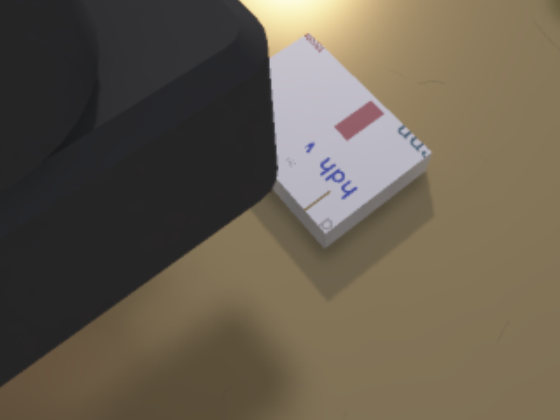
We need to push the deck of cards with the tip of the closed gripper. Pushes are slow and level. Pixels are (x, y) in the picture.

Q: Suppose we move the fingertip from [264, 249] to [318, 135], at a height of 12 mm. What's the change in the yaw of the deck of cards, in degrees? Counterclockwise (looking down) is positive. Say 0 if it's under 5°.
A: 13
